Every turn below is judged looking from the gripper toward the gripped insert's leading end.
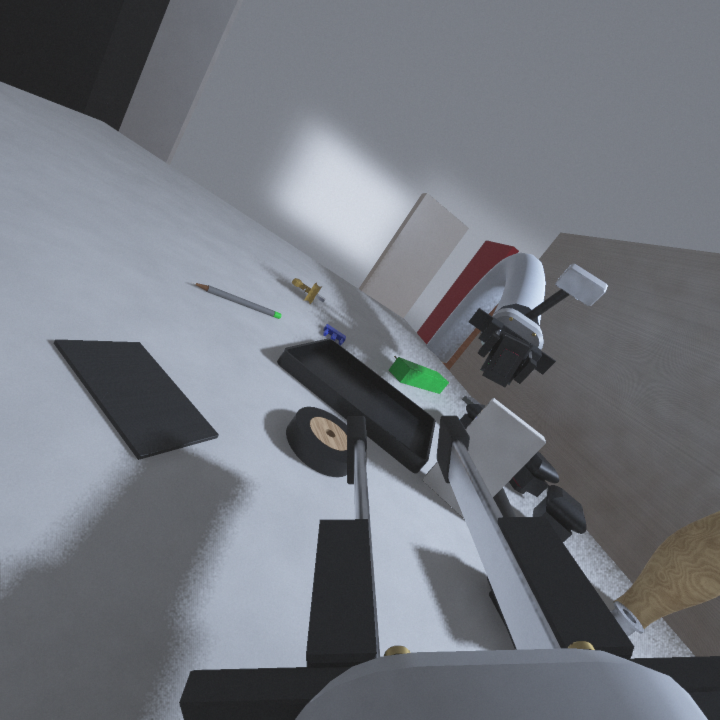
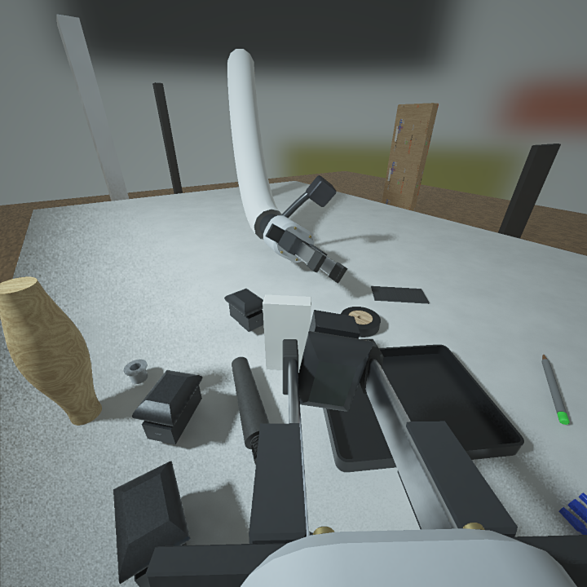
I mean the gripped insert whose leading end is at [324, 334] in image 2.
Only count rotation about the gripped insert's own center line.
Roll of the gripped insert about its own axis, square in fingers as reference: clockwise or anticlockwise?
clockwise

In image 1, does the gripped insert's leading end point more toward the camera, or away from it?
toward

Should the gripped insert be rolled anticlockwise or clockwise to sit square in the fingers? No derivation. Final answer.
anticlockwise
